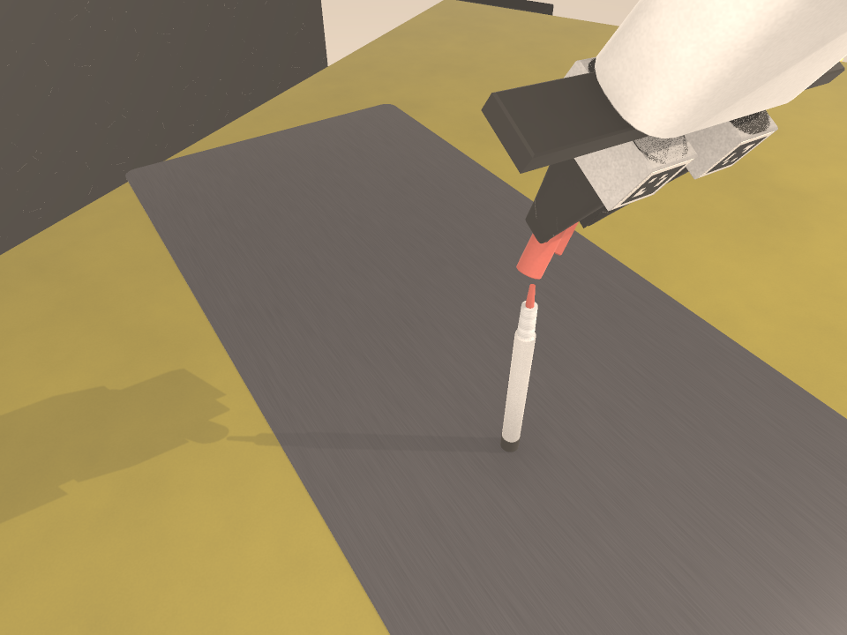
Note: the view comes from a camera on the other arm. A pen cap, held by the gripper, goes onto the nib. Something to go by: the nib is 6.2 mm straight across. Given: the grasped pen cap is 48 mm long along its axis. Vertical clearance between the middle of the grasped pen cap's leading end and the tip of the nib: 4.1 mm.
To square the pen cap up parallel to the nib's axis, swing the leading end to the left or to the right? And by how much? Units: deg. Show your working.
Leading end at [528, 272]
10 mm back along its center line: [541, 246]
If it were straight, that would be at [531, 248]
The difference has a component of 9.7 px to the right
At about 3.13 px/mm, that's 9.7 / 3.13 = 3.1 mm
Its top leans asin(3.1 / 10) = 18° that way, so its leading end points to the left
Answer: Right, 18 deg
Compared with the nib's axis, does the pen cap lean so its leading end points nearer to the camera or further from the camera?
Nearer
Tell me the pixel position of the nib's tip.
[532, 285]
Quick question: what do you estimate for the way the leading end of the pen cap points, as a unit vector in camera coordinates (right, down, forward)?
[-0.38, 0.84, 0.38]
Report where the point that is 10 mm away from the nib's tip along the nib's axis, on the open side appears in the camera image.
[536, 261]
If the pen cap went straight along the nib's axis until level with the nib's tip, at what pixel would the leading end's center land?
[527, 282]
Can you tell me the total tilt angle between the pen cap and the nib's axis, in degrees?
28 deg
